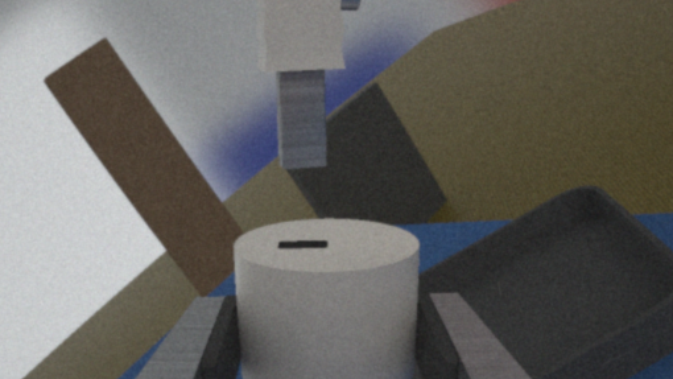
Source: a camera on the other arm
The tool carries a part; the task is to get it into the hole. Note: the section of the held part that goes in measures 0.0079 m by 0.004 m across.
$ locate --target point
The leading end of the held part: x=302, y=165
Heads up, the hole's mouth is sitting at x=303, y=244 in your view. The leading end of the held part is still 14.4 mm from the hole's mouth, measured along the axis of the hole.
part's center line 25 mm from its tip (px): x=298, y=22
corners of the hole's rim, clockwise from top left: x=279, y=240, x=327, y=240, x=328, y=248, x=277, y=248
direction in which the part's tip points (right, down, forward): [0.02, 0.95, 0.32]
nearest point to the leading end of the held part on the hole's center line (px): x=301, y=165
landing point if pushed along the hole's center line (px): x=304, y=244
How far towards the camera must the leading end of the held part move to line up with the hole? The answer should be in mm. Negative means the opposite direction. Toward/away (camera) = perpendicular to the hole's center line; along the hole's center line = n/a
0.1
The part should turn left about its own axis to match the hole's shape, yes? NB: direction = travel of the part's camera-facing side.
yes
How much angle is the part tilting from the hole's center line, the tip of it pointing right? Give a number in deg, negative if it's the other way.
1
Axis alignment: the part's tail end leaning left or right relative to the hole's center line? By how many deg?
left, 1°
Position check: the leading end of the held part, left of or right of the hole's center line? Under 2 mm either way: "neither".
neither
